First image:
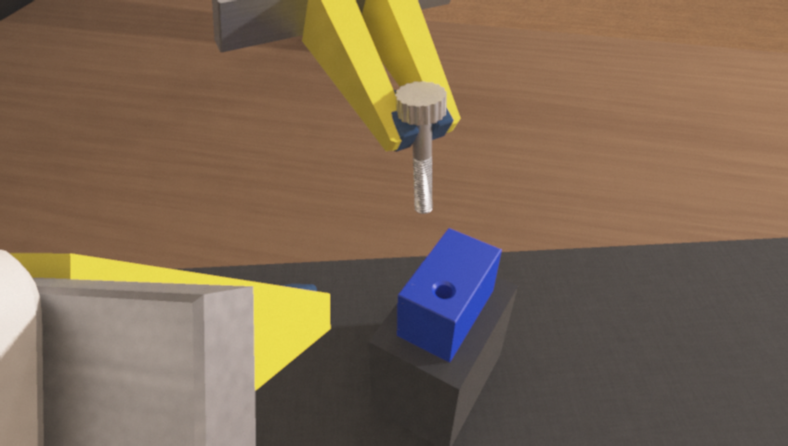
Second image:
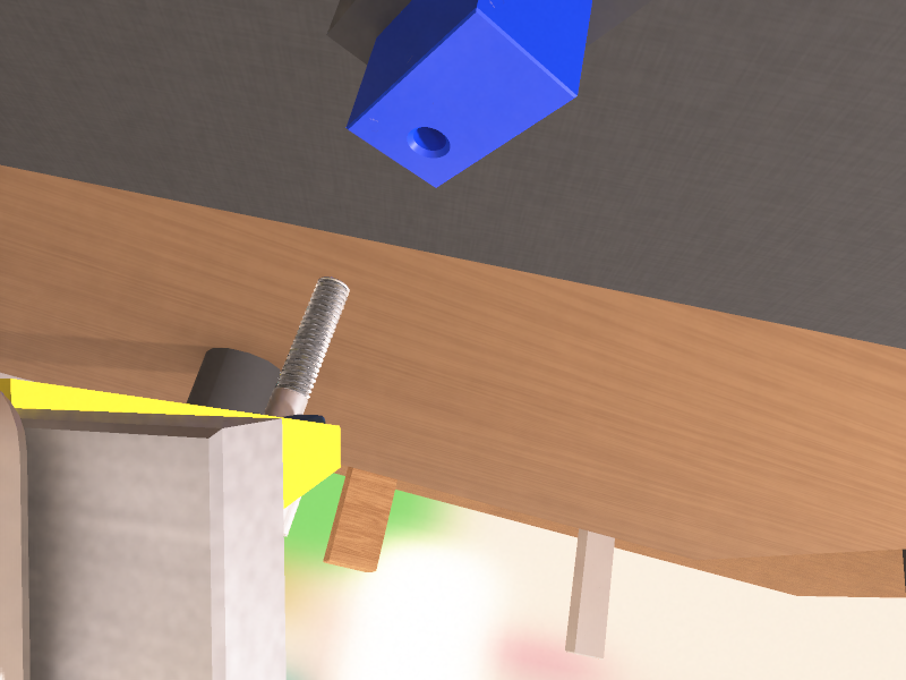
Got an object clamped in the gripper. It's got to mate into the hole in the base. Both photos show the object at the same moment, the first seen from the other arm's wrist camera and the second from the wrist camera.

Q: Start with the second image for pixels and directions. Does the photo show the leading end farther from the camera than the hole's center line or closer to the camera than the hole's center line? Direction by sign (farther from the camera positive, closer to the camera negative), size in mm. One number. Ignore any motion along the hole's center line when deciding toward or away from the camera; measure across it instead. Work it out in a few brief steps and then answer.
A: The second image: leading end at (334, 285), hole at (428, 142)
The first image: leading end at (423, 208), hole at (443, 290)
Let g be the gap along the axis, d the offset away from the second image's camera, and s the offset to the right in the second image
s ≈ -9.7 mm
In the second image it looks 28.0 mm out along the axis: 0.77 g + 0.64 d + 0.03 s = 28.0
In the first image it looks 26.1 mm out along the axis: 0.63 g - 0.78 d + 0.03 s = 26.1
Solving: g = 38.8 mm, d = -2.5 mm
Answer: -2.5
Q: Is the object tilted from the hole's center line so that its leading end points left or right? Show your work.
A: Leading end at (334, 285)
20 mm back along its center line: (294, 385)
If it were straight, that would be at (302, 389)
The difference has a component of 8.0 px left
At about 6.18 px/mm, that's 8.0 / 6.18 = 1.3 mm
Its tail end leans asin(1.3 / 20) = 4° that way, so its leading end points right
Answer: Right
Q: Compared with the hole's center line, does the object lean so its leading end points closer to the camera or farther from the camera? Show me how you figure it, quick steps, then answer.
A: Leading end at (334, 285)
20 mm back along its center line: (294, 385)
If it were straight, that would be at (302, 389)
The difference has a component of 1.1 px closer to the camera
At about 1.77 px/mm, that's 1.1 / 1.77 = 0.6 mm
Its tail end leans asin(0.6 / 20) = 2° that way, so its leading end points farther from the camera
Answer: Farther
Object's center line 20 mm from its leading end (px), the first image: (422, 159)
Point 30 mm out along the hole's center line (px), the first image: (450, 234)
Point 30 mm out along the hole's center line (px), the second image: (395, 265)
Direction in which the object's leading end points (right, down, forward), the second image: [0.25, -0.86, 0.44]
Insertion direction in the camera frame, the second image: [0.19, -0.90, 0.40]
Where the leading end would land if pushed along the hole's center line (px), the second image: (385, 119)
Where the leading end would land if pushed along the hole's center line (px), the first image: (419, 282)
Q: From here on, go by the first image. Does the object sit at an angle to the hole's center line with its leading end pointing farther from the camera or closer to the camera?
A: Closer
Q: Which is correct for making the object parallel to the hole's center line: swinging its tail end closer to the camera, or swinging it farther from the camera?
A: Closer
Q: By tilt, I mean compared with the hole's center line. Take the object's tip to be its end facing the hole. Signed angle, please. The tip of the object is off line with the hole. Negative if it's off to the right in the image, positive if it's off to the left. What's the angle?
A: -4°
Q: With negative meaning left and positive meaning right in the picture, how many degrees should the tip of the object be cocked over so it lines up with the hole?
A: -4°
